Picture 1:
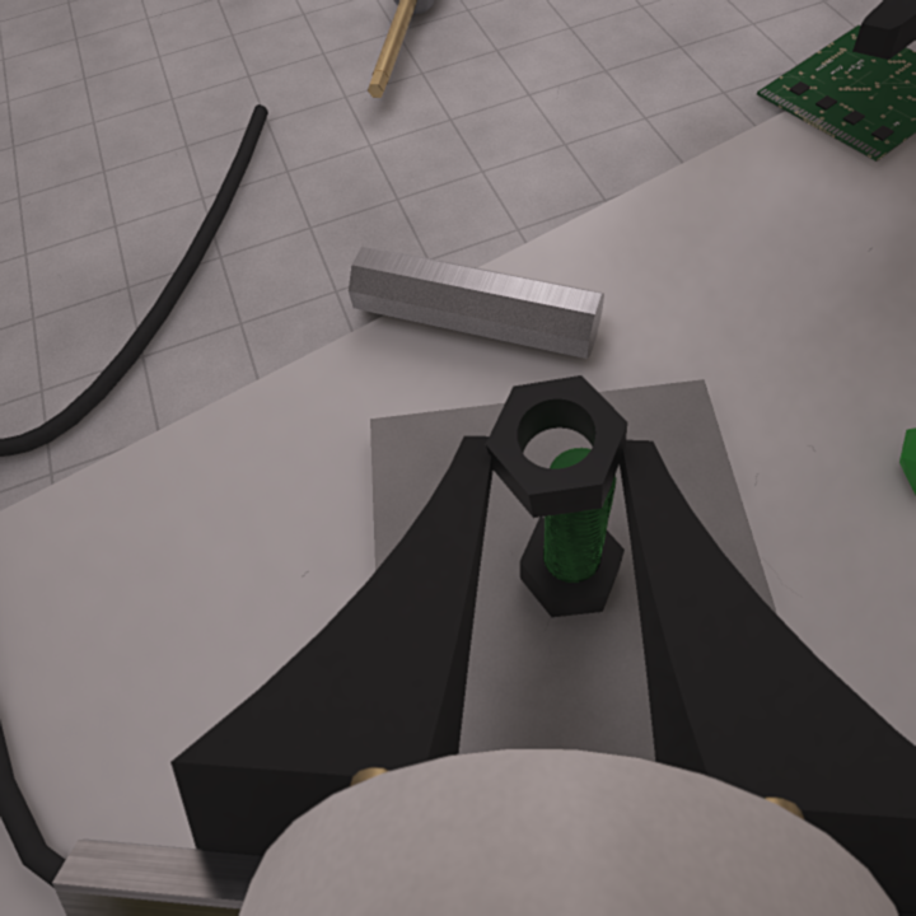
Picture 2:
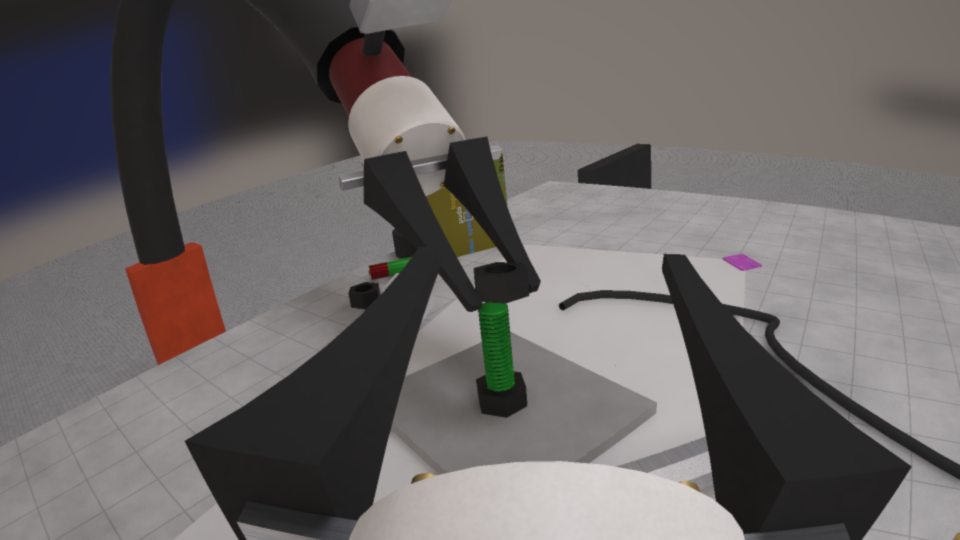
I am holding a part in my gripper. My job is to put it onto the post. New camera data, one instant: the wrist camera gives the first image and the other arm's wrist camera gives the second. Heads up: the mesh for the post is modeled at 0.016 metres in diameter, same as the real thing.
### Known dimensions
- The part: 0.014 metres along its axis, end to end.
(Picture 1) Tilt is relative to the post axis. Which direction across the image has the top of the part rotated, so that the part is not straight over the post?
Left
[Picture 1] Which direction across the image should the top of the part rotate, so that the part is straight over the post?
Right
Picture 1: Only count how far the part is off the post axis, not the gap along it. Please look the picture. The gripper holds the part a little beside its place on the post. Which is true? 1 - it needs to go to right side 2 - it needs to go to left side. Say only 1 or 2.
1
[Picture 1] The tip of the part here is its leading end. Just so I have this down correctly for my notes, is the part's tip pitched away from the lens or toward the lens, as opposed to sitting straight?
Away
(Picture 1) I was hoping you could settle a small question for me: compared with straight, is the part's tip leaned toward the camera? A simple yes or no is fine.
No
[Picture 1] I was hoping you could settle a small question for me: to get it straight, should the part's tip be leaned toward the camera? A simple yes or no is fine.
Yes
